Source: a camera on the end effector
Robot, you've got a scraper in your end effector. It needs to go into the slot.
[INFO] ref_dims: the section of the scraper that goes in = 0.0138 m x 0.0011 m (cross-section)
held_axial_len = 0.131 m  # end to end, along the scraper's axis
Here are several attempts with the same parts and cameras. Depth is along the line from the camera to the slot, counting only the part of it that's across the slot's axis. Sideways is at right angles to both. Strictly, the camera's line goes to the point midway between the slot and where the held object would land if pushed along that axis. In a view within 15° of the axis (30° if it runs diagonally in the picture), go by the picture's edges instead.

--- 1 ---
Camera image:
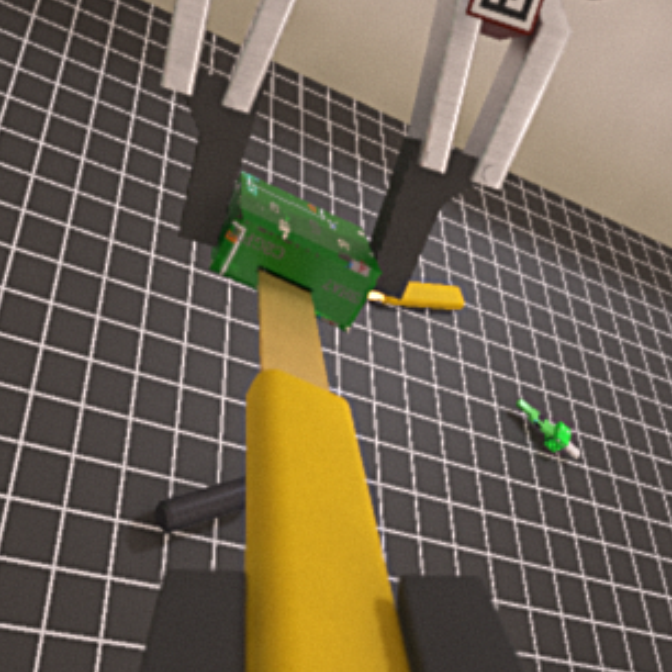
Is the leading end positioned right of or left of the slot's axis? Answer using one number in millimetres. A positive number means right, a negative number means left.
-0.2

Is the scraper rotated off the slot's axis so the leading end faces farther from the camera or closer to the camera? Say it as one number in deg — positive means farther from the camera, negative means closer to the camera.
0

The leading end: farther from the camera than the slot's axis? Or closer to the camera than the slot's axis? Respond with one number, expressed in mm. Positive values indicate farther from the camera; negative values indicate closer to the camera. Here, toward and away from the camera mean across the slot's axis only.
0.1

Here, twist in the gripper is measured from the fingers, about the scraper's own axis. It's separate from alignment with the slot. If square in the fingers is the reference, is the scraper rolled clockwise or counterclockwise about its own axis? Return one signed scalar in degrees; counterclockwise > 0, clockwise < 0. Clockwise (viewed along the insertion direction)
-25

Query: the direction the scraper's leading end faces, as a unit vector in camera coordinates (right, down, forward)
[0.01, -0.33, 0.94]

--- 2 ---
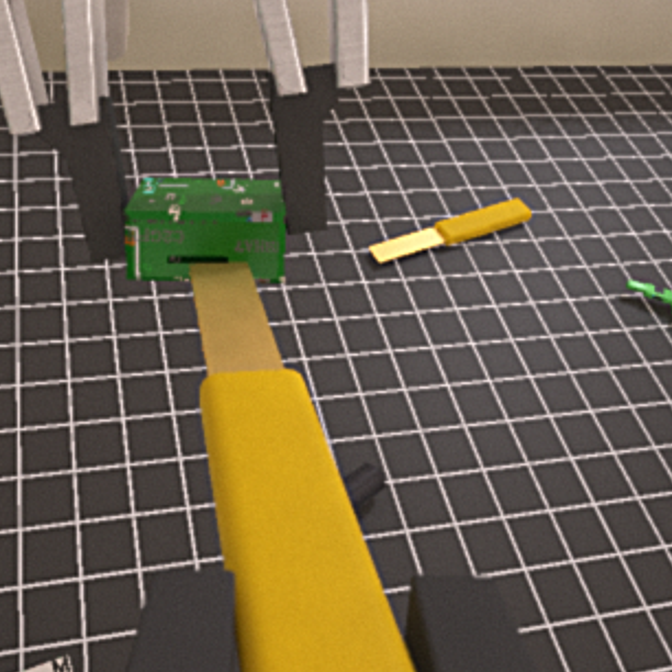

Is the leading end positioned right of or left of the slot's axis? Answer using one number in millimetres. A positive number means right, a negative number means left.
5.0

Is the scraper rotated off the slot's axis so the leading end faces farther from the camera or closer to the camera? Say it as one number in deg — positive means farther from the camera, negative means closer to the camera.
-3

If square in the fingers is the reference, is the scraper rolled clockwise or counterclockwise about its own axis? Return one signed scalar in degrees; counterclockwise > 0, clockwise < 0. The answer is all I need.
0

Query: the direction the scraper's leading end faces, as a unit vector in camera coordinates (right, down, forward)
[-0.13, -0.38, 0.92]

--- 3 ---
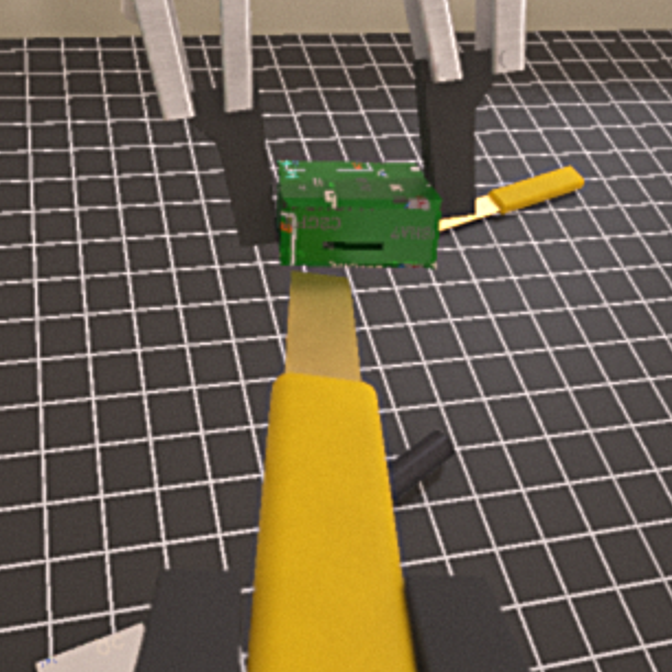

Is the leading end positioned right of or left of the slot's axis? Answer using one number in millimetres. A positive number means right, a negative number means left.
-9.3

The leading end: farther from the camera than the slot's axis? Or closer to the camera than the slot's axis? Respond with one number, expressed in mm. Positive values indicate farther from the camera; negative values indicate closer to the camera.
3.4

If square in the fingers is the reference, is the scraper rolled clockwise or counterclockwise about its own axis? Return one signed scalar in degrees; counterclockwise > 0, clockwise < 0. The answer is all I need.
-5

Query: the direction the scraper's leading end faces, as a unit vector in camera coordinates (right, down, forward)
[0.08, -0.35, 0.93]

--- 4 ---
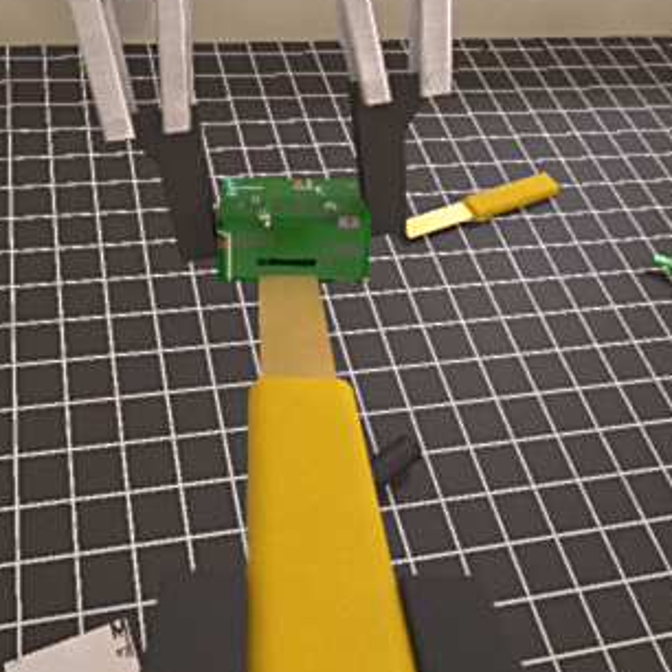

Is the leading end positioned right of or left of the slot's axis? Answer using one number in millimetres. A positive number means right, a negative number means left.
0.0

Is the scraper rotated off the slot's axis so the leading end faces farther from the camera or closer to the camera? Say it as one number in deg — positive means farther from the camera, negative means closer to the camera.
0

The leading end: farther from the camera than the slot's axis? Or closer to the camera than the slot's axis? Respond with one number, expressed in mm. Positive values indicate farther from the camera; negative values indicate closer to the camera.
0.0

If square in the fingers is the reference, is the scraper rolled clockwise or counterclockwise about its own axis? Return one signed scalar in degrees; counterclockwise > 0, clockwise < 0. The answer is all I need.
0

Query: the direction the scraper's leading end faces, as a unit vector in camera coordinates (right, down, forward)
[0.02, -0.35, 0.94]

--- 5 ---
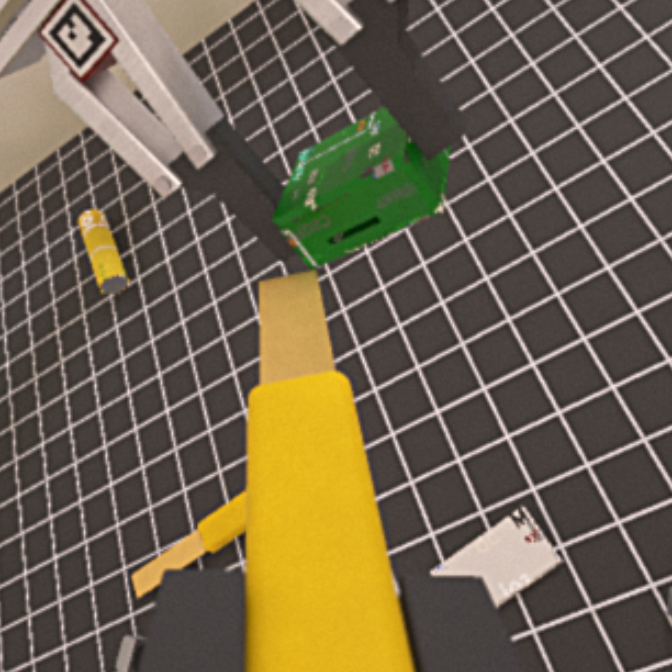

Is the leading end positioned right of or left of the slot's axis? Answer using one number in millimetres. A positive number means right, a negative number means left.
-11.6

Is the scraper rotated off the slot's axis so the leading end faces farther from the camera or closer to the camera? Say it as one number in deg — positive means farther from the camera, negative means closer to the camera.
18

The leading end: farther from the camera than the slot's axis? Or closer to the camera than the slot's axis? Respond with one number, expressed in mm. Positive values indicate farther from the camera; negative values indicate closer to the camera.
9.8

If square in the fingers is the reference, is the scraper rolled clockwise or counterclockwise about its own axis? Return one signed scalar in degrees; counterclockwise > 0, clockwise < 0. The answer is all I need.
14

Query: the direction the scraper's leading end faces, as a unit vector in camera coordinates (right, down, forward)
[0.02, -0.35, 0.94]

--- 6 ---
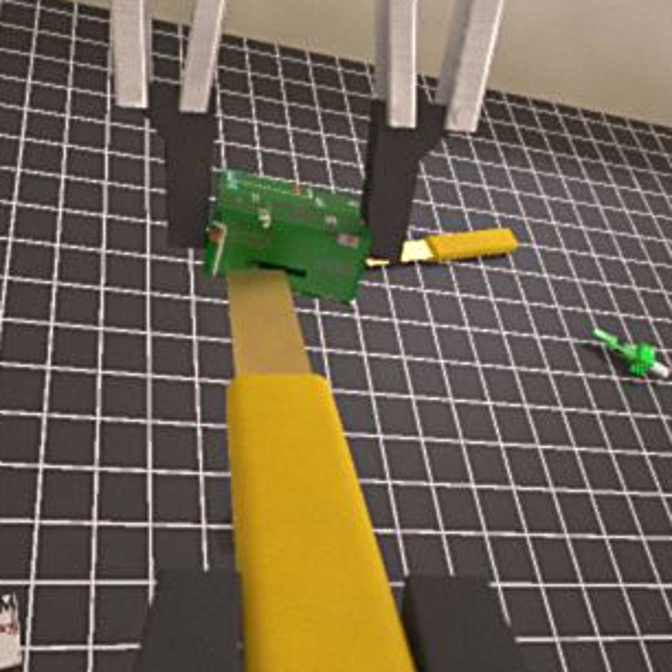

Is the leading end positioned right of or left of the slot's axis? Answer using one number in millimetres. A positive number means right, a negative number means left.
-5.2

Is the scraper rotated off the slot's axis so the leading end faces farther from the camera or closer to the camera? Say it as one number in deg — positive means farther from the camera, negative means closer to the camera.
-1

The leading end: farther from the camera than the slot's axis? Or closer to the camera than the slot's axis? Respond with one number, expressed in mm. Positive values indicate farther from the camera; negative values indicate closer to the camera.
-0.4

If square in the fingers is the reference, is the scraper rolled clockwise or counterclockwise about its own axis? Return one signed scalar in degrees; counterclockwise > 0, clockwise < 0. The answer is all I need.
0

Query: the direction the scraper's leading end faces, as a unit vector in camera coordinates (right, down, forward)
[-0.05, -0.36, 0.93]

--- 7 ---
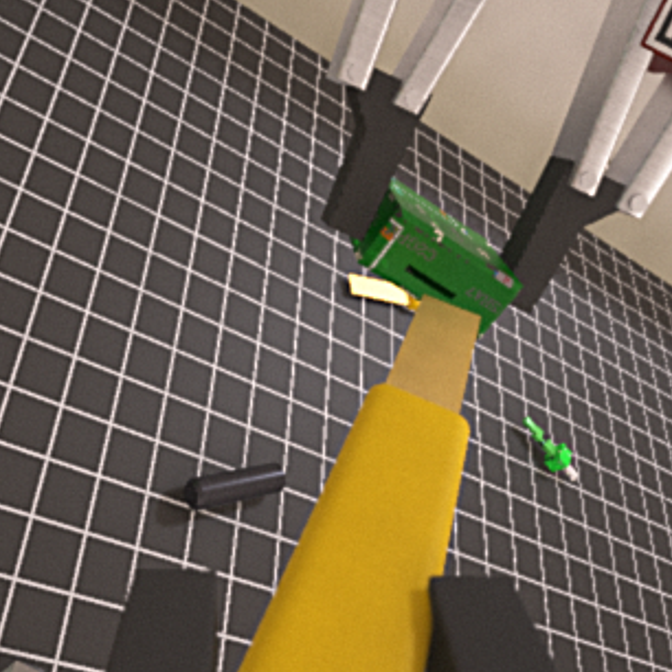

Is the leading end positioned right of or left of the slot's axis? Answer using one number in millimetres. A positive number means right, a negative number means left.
1.7

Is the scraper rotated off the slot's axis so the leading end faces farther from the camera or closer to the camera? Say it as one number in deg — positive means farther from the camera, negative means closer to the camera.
12

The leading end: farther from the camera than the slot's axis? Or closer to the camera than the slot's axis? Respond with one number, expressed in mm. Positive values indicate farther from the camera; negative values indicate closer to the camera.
2.5

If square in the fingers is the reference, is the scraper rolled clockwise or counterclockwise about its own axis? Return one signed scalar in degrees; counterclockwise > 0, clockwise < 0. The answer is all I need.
-15

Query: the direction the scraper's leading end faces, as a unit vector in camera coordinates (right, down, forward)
[0.35, -0.28, 0.89]

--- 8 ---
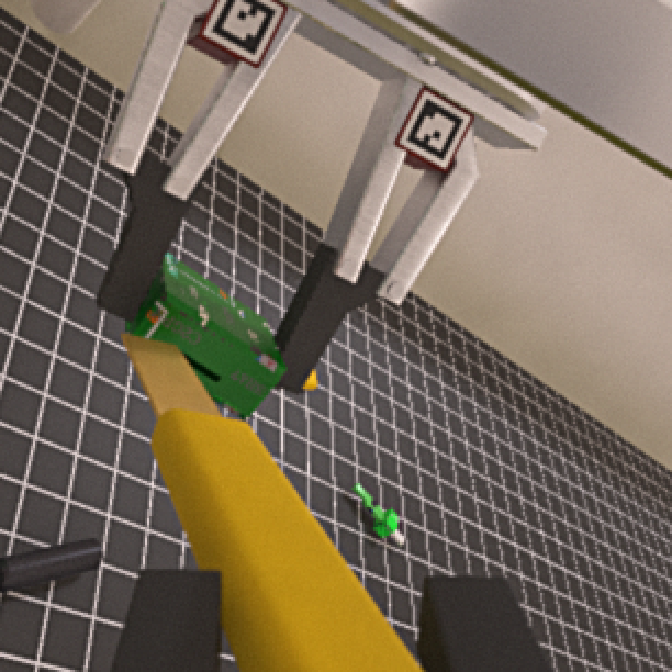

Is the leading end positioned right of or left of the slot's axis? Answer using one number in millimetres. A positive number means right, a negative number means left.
-10.9

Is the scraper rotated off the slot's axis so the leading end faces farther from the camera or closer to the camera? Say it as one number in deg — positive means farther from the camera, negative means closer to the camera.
4

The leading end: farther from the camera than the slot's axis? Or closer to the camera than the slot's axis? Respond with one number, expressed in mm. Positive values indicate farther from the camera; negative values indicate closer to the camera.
-9.7

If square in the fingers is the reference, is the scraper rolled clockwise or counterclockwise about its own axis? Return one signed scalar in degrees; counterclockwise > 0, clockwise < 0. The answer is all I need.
-17

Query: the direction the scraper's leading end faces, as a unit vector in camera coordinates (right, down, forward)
[-0.27, -0.20, 0.94]
